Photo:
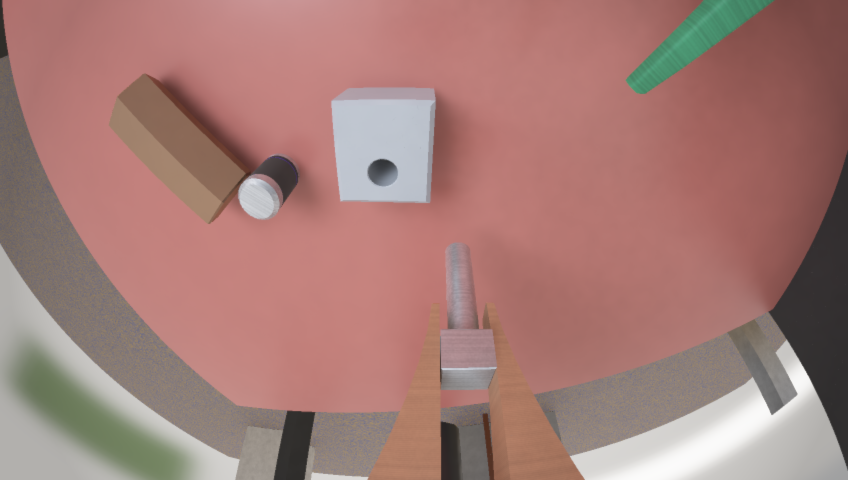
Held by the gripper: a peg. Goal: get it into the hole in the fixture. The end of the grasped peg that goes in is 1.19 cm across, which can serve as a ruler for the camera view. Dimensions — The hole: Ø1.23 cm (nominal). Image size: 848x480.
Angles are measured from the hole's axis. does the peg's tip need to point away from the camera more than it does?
yes
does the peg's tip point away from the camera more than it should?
no
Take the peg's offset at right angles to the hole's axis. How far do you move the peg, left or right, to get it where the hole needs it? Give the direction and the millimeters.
32.8 mm left
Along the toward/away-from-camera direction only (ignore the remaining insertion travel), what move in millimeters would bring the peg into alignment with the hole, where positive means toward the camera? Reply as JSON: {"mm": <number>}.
{"mm": 39.3}
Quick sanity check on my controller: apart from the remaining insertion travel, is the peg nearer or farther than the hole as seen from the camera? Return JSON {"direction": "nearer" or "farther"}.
{"direction": "farther"}
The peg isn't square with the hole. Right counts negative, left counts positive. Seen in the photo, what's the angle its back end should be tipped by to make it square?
-2°
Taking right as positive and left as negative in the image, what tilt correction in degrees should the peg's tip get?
-2°
